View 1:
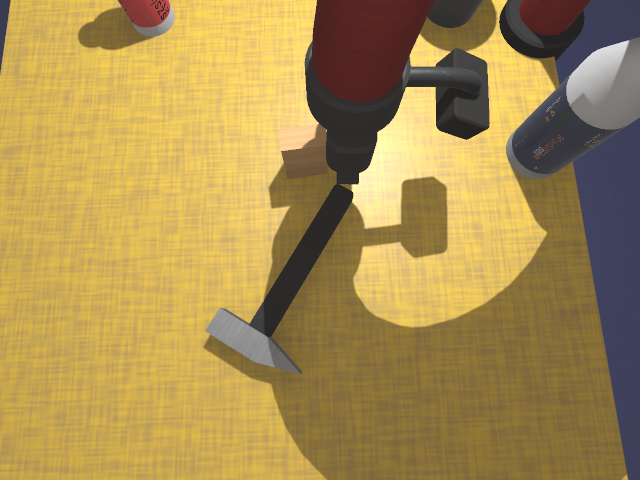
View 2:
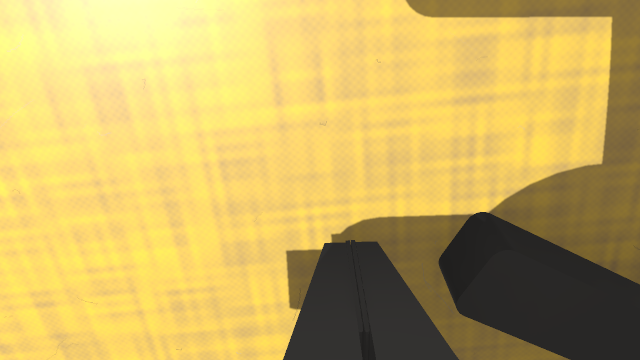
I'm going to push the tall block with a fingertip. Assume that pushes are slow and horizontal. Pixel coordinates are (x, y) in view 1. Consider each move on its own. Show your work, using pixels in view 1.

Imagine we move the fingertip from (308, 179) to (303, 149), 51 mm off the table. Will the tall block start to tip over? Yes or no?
Center of mass: (304, 153)
The push is 51 mm up, and the edge of the base is 11 mm past the center of mass.
Tipping takes table friction over about 0.2, and most tables have more.
Answer: Yes

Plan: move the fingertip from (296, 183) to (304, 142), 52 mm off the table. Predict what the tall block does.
Center of mass: (304, 153)
The push is 52 mm up, and the edge of the base is 12 mm past the center of mass.
Tipping takes table friction over about 0.2, and most tables have more.
Answer: It starts to tip over.
